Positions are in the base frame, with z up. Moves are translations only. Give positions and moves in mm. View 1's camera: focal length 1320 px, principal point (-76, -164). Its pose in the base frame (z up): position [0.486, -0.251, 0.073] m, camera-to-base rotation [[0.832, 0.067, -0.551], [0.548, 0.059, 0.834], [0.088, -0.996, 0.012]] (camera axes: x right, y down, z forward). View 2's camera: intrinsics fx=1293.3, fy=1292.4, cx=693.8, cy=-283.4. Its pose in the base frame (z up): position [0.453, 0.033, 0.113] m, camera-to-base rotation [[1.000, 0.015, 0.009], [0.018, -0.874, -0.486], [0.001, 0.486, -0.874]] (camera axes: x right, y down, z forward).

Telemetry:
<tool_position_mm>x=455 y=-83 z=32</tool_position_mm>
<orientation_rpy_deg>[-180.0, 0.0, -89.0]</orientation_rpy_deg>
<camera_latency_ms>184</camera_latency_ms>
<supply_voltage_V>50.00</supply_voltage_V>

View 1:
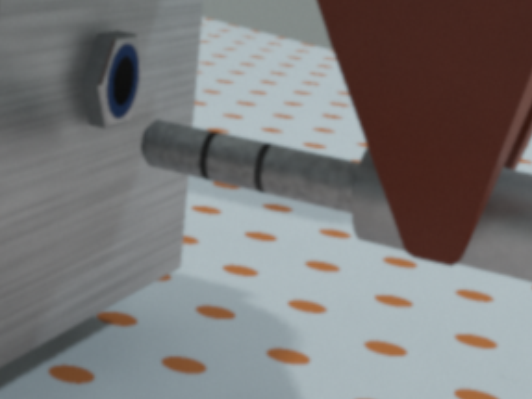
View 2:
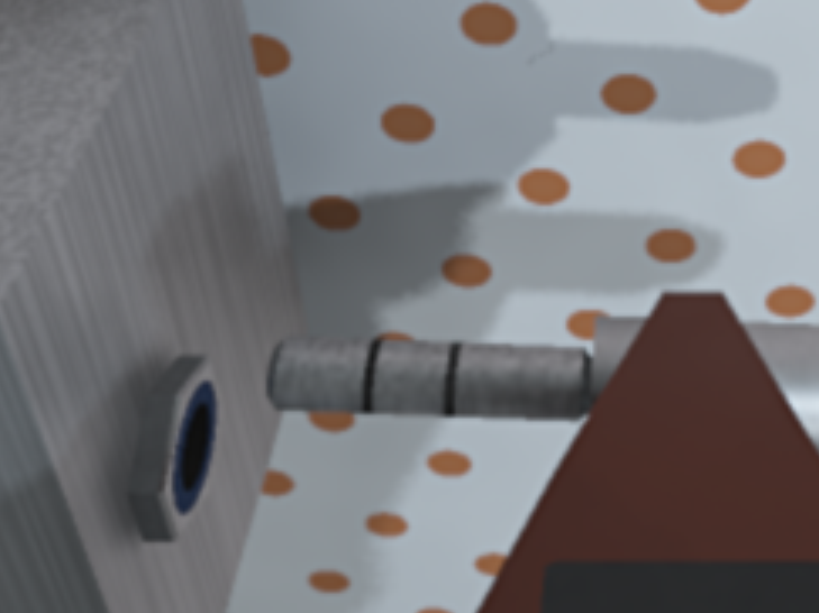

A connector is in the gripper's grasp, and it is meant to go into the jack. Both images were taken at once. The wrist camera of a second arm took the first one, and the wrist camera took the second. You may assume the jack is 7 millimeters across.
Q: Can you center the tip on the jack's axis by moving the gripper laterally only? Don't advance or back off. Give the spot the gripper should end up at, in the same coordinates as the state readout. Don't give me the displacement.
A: x=455 y=-82 z=39
